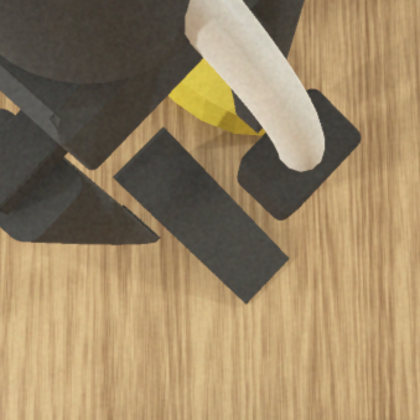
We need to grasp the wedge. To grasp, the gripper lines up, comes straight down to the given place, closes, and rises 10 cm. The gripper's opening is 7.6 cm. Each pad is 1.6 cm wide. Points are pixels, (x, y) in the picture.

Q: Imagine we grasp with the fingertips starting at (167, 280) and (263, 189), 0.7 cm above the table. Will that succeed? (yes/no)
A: yes
